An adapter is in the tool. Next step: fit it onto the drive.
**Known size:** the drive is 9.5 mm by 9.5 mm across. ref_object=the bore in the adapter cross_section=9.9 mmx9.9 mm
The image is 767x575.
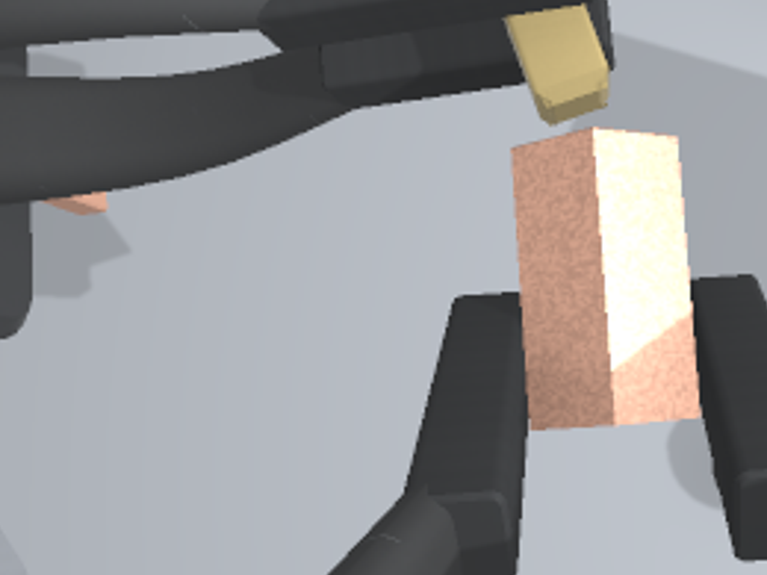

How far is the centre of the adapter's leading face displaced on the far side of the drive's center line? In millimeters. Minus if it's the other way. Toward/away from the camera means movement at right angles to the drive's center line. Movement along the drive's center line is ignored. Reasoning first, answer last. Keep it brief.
Leading end at x=594, y=154, drive at x=578, y=107
Gap along the axis ≈ 5.7 mm
Pushed straight on, it lands at x=579, y=113
Its miss has a component of 6.6 px away from the camera
Scale that way ≈ 2.98 px/mm
Offset = 6.6 / 2.98 = 2.2 mm
=> 2.2

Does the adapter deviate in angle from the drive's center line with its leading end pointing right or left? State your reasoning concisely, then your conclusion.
Leading end at x=594, y=154
30 mm back along its center line: x=613, y=393
If it were straight, that would be at x=679, y=379
The difference has a component of 67.4 px left
At about 8.21 px/mm, that's 67.4 / 8.21 = 8.2 mm
Its rear end leans asin(8.2 / 30) = 16° that way, so its leading end points right
=> right

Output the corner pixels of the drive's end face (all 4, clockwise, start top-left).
x=545, y=105, x=607, y=83, x=608, y=108, x=550, y=128

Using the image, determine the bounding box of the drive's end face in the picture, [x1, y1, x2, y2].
[545, 83, 608, 128]

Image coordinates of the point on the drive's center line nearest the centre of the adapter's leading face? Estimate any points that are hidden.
x=593, y=148

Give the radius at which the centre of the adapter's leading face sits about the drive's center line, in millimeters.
2.2
